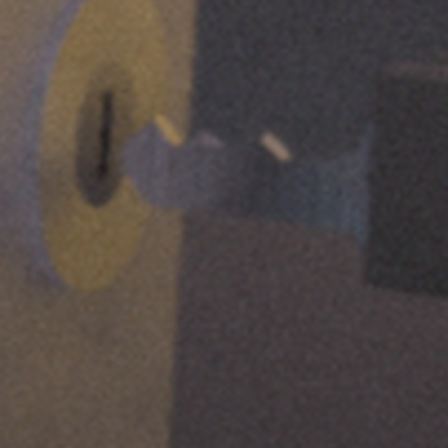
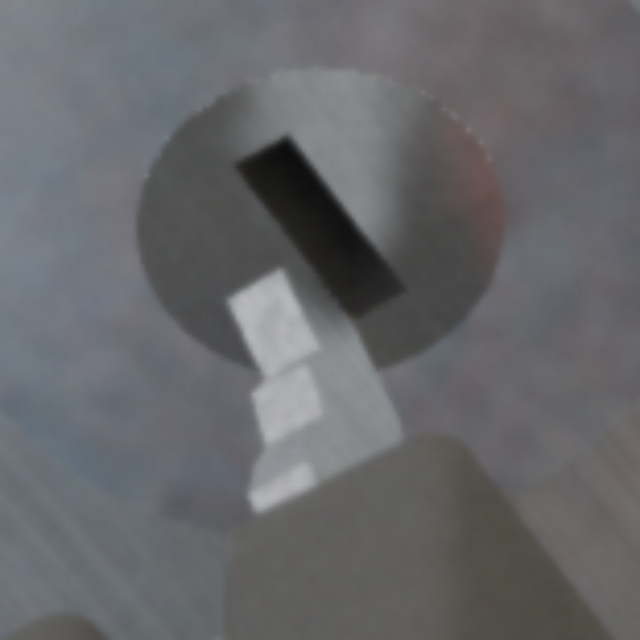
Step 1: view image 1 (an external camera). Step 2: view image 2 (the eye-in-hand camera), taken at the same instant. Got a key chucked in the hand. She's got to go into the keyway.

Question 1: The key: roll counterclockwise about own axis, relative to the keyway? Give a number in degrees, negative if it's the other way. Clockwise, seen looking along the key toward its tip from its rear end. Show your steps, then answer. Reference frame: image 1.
Across its tip, its midline runs from [125, 168] to [127, 142]
Matched to the keyway, that would run from [125, 168] to [127, 142]
So it's rolled about 0°
Final answer: 0
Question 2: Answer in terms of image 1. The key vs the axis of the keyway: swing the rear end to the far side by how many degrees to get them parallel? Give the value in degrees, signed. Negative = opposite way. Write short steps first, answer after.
Tip at [126, 155]
20 mm back along its center line: [323, 180]
If it were straight, that would be at [319, 182]
The difference has a component of 3.6 px to the far side
At about 3.56 px/mm, that's 3.6 / 3.56 = 1.0 mm
Its rear end leans asin(1.0 / 20) = 3° that way, so its tip points to the near side
Final answer: -3
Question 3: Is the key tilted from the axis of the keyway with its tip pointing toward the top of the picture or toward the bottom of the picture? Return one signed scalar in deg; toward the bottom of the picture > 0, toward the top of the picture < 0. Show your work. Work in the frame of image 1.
Tip at [126, 155]
20 mm back along its center line: [323, 180]
If it were straight, that would be at [319, 182]
The difference has a component of 2.7 px toward the top of the picture
At about 10.61 px/mm, that's 2.7 / 10.61 = 0.3 mm
Its rear end leans asin(0.3 / 20) = 1° that way, so its tip points toward the bottom of the picture
Final answer: +1
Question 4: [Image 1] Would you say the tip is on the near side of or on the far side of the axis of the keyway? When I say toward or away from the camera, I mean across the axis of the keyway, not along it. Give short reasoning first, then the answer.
Image 1: tip at [126, 155], keyway at [105, 134]
Image 2: tip at [310, 317], keyway at [321, 228]
Let g be the gap along the axis, d the offset away from image 1's camera, and s the offset downward in image 1
s ≈ 1.7 mm
In image 1 it looks 2.3 mm out along the axis: 0.92 g + 0.39 d = 2.3
In image 2 it looks -0.5 mm across the axis (right is positive): 0.94 d + 0.35 s = -0.5
Solving: g = 3.0 mm, d = -1.2 mm
Final answer: near side
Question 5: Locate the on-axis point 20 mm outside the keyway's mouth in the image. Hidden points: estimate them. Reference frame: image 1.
[296, 160]
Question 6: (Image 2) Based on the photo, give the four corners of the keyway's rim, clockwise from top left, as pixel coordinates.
[231, 164], [289, 132], [408, 290], [352, 320]
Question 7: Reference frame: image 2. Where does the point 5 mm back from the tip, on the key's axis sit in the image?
[317, 393]
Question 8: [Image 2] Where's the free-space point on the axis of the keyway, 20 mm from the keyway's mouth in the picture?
[332, 567]
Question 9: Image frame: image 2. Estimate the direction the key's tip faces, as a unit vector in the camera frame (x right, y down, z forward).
[-0.09, -0.39, 0.92]
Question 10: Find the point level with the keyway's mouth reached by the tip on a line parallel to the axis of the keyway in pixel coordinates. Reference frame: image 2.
[308, 272]
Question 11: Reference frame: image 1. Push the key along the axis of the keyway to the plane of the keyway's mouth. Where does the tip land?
[98, 151]
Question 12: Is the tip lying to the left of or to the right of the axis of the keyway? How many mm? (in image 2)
0.5 mm left
